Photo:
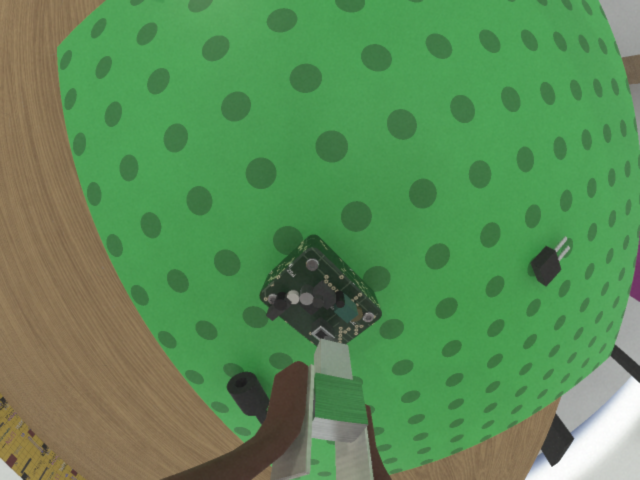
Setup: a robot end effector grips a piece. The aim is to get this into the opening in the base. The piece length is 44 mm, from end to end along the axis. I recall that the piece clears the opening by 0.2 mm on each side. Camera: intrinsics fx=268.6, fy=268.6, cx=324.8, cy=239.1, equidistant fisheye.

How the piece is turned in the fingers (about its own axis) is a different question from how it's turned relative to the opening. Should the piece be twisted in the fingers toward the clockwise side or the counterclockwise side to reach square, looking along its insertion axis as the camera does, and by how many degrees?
the clockwise side, 28 degrees
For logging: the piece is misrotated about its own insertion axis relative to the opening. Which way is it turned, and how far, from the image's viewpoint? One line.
counterclockwise 28 degrees
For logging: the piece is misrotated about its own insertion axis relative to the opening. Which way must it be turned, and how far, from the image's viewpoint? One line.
clockwise 28 degrees
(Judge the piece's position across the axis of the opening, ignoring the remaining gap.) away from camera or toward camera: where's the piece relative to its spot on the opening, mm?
away from camera, 1.8 mm
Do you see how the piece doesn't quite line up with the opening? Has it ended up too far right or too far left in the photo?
It's ended up too far right.
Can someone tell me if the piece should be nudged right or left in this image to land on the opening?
It should be nudged left.
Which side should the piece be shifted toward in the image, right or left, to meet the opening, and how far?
Left, 2.9 mm
